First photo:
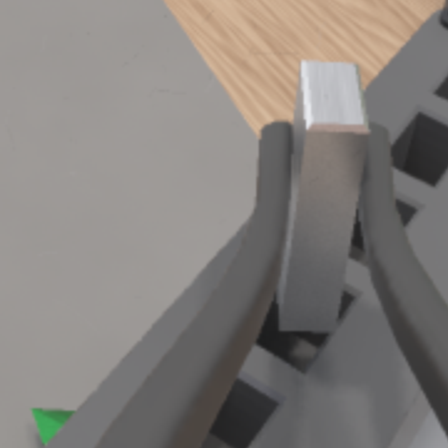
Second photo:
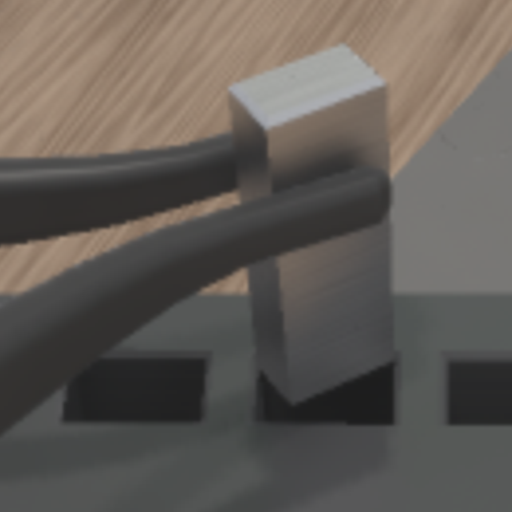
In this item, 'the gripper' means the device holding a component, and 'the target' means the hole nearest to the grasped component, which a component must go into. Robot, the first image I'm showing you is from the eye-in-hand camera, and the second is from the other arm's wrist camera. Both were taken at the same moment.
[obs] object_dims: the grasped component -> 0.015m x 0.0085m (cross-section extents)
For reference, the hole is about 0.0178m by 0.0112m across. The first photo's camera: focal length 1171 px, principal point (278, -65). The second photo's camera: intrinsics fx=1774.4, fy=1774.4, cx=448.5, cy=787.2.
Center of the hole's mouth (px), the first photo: (300, 311)
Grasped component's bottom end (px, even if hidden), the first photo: (304, 296)
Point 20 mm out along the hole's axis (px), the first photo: (320, 223)
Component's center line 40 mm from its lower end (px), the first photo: (333, 96)
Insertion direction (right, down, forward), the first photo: [-0.14, 0.83, 0.53]
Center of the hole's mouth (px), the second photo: (324, 386)
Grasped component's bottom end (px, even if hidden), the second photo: (326, 367)
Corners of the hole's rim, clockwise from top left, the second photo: (257, 354), (394, 354), (393, 419), (253, 419)
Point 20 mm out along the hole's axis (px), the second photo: (316, 267)
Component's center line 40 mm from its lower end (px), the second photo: (307, 86)
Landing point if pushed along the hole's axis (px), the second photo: (327, 386)
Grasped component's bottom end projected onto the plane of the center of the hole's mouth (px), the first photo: (300, 310)

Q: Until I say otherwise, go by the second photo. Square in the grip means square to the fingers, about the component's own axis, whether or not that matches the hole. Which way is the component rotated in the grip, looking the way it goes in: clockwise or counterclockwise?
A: counterclockwise

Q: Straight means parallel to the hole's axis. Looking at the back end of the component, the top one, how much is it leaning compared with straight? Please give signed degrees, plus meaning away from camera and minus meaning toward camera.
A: +3°

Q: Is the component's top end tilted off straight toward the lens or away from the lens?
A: Away from the lens, 3 degrees.

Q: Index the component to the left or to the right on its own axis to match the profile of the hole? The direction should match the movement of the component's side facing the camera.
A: Left

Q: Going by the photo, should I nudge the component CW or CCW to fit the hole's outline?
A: Nudge it 33° CW.
